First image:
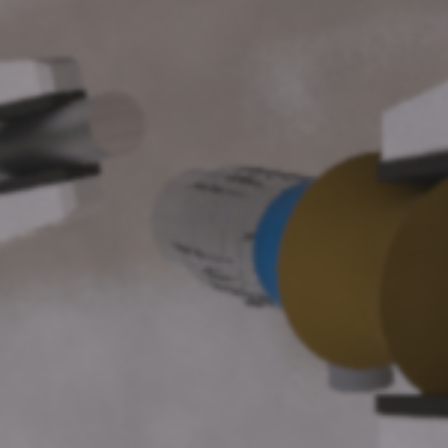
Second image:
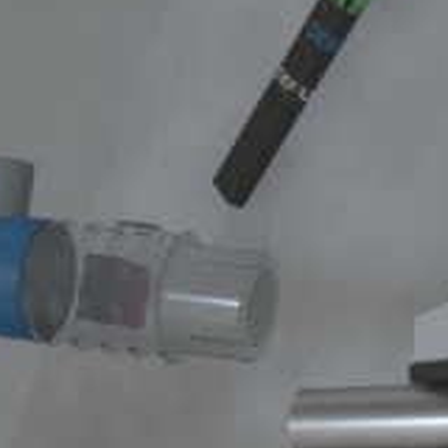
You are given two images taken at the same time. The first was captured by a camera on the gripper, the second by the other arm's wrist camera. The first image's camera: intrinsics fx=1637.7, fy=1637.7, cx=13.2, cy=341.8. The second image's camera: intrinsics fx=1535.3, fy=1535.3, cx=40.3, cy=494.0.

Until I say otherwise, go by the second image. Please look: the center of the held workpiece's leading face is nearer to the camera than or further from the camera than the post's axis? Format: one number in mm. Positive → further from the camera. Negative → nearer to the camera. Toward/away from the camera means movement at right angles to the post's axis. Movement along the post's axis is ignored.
5.9
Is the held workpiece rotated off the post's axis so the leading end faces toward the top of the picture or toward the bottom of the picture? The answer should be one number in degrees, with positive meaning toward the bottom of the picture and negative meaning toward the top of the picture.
10
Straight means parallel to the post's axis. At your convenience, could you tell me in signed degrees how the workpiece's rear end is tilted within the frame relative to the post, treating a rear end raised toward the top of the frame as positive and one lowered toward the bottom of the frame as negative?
+10°
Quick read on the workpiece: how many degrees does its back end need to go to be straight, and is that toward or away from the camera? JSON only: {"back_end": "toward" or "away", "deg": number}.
{"back_end": "away", "deg": 6}
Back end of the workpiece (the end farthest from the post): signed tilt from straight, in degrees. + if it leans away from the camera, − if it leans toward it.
-6°
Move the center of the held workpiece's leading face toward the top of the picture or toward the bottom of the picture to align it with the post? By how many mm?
14.1 mm down
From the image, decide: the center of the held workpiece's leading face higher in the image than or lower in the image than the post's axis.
Higher
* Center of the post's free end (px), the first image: (117, 123)
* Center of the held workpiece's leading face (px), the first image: (195, 219)
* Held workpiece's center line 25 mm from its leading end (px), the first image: (293, 242)
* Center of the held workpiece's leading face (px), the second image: (261, 307)
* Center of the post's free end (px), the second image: (304, 426)
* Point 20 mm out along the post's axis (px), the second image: (153, 429)
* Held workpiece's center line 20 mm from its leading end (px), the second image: (112, 289)
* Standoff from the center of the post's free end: 7.8 mm
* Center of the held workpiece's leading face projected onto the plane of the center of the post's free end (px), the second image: (321, 303)
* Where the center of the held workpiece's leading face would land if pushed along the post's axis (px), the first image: (164, 223)
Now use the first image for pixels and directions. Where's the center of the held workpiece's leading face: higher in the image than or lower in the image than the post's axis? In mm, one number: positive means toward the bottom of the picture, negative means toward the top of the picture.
14.6
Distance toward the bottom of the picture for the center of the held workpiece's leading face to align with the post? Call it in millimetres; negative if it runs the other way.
-14.6
